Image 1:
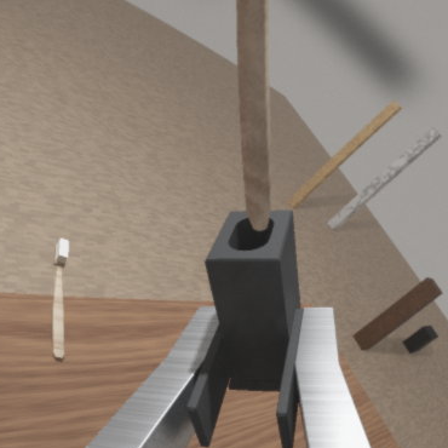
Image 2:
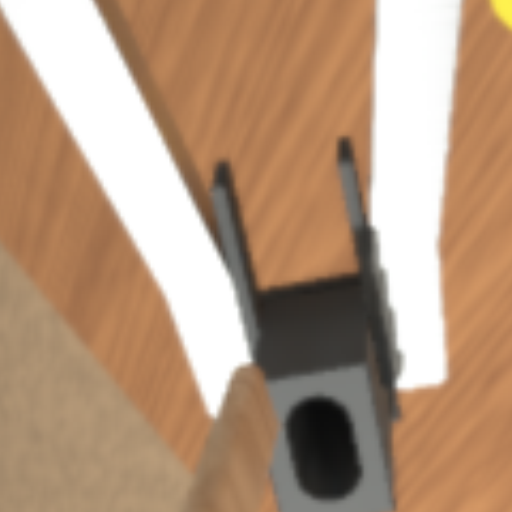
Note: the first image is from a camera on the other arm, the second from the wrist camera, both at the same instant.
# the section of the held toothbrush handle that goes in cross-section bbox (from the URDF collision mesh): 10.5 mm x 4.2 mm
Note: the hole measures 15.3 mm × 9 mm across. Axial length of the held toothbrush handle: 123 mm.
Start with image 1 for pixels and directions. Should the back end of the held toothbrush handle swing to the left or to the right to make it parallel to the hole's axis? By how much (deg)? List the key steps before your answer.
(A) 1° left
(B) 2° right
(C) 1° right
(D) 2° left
Leading end at [261, 222]
30 mm back along its center line: [253, 52]
If it were straight, that would be at [245, 52]
The difference has a component of 7.9 px to the right
At about 6.48 px/mm, that's 7.9 / 6.48 = 1.2 mm
Its back end leans asin(1.2 / 30) = 2° that way, so its leading end points to the left
Answer: D

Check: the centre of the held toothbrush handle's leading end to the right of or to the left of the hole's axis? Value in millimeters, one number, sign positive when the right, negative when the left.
2.1

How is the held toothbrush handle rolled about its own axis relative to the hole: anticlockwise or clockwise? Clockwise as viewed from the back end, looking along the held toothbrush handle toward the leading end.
Anticlockwise

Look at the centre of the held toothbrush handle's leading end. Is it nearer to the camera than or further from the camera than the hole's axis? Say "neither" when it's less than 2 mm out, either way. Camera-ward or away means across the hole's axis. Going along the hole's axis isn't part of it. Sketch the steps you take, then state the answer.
Image 1: leading end at [261, 222], hole at [251, 232]
Image 2: leading end at [257, 390], hole at [323, 449]
Let g be the gap along the axis, d the offset away from image 1's camera, and s the offset to the right in image 1
s ≈ 2.1 mm
In image 1 it looks 1.6 mm out along the axis: 0.88 g + 0.48 d - 0.01 s = 1.6
In image 2 it looks -6.8 mm out along the axis: 0.39 g + 0.81 d + 0.44 s = -6.8
Solving: g = 9.6 mm, d = -14.1 mm
Answer: Nearer
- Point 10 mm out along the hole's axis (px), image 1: [246, 190]
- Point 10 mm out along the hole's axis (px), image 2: [321, 479]
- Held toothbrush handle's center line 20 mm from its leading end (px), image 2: [239, 454]
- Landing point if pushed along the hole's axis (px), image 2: [262, 364]
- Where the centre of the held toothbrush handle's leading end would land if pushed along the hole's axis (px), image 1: [266, 265]

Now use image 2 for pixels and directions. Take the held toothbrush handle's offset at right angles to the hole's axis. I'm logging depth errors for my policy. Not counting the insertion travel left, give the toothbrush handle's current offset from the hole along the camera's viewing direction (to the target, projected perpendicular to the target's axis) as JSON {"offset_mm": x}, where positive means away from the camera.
{"offset_mm": -10.8}

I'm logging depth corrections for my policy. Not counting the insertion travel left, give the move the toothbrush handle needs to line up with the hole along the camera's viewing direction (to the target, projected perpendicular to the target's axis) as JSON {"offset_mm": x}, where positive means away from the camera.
{"offset_mm": 10.8}
